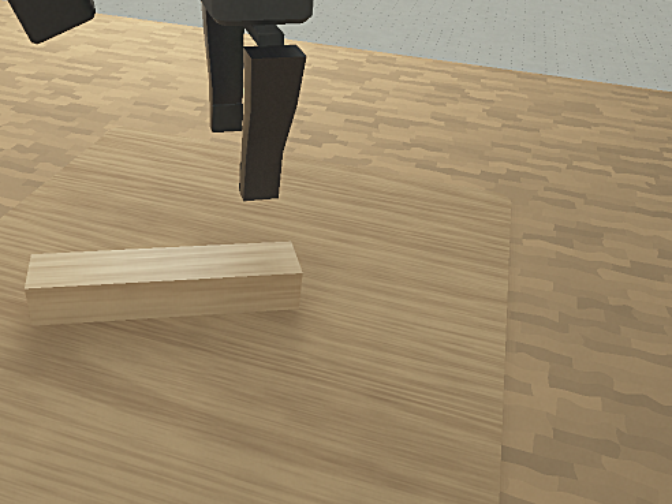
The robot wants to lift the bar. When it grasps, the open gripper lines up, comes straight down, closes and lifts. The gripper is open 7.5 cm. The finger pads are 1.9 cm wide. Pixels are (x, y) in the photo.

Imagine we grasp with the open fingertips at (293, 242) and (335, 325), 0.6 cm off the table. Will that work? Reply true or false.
false
